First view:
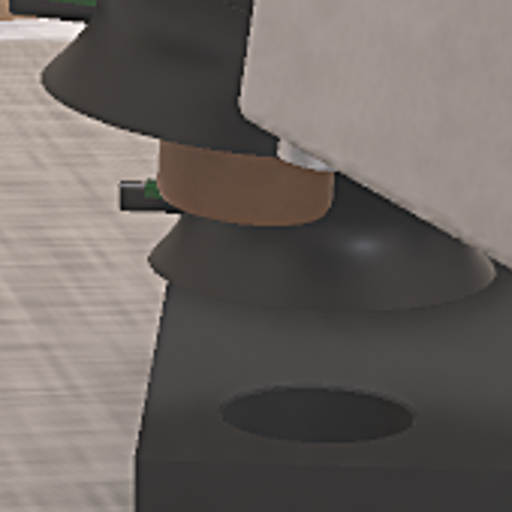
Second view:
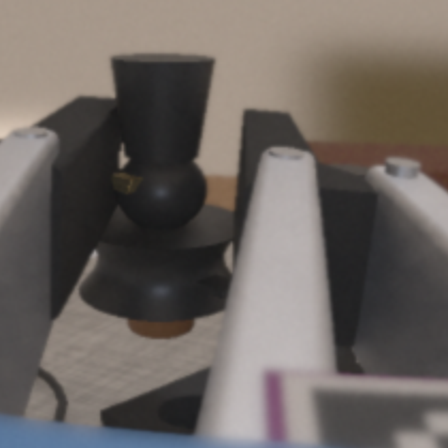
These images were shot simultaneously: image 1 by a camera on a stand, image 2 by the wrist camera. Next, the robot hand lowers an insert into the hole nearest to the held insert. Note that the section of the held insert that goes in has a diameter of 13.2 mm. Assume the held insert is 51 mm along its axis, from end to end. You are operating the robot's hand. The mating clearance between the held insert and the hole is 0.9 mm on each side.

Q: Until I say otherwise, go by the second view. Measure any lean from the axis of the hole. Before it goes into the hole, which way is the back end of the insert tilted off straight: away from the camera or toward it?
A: The back end is tilted 5° toward the camera.
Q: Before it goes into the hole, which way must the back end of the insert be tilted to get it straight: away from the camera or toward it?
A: The back end must be tilted 5° away from the camera.
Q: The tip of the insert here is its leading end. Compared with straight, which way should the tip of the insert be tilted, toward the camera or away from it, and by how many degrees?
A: Toward the camera, 5°
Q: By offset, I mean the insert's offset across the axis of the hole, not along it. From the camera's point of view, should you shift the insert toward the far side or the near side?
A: The near side
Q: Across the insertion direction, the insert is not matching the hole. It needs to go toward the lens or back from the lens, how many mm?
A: Toward the lens, 2.1 mm.
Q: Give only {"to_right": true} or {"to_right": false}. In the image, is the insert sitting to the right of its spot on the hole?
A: {"to_right": false}
